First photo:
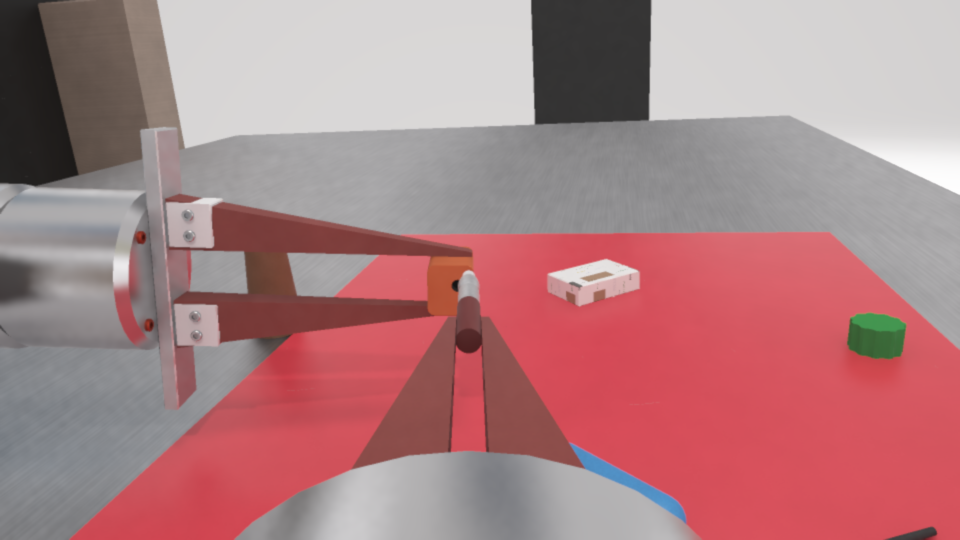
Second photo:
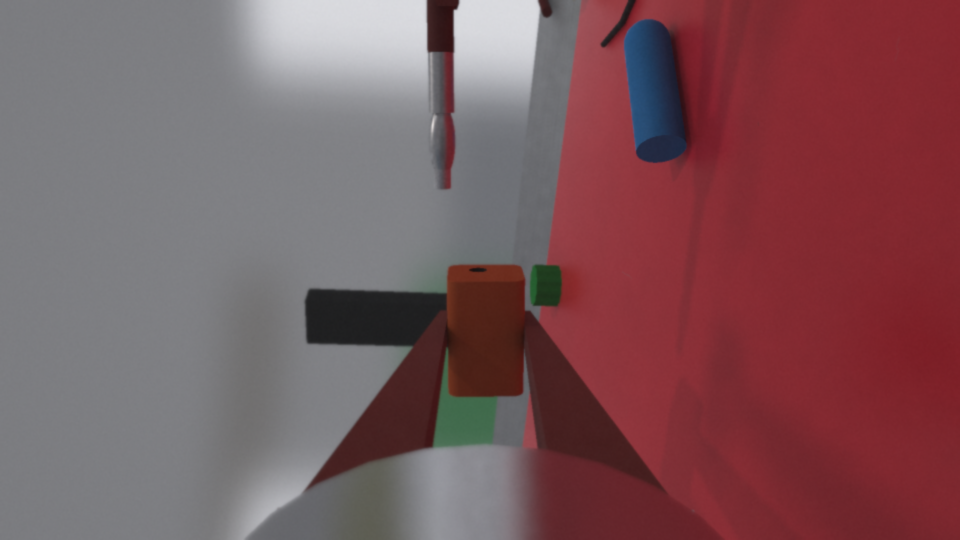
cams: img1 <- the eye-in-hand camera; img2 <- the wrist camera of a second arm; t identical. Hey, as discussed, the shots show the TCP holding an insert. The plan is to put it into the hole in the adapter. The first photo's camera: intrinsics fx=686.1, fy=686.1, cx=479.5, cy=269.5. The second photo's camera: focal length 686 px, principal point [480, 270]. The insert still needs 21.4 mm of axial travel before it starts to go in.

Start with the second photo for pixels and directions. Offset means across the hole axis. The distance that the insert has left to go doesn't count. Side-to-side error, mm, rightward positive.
-9.3 mm
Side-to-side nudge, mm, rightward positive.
9.3 mm
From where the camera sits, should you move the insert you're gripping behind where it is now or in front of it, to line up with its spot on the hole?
In front
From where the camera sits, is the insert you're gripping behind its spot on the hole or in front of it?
Behind
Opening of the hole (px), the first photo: [457, 285]
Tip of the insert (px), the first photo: [468, 276]
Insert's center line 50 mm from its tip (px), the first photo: [468, 324]
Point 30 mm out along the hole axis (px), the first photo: [456, 310]
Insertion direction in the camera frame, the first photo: [-0.02, -0.25, 0.97]
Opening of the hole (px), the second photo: [478, 269]
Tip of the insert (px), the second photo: [442, 188]
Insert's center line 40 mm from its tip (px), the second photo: [440, 29]
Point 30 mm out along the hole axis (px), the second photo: [478, 157]
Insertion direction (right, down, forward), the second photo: [0.00, 0.97, 0.25]
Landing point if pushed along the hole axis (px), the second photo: [443, 266]
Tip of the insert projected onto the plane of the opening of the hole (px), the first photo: [468, 261]
